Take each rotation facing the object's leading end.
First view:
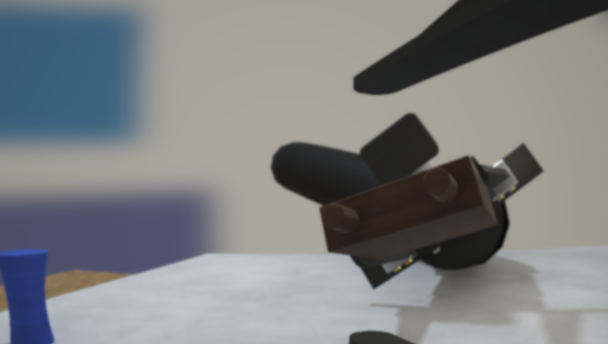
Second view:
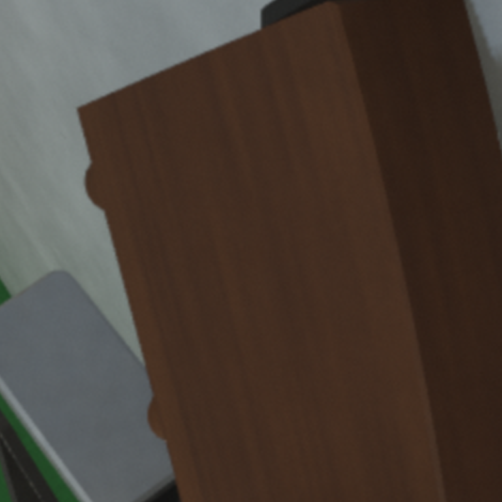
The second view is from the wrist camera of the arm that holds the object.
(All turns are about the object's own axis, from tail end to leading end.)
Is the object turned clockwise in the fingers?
yes

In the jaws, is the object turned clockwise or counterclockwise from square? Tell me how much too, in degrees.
clockwise, 17.8°
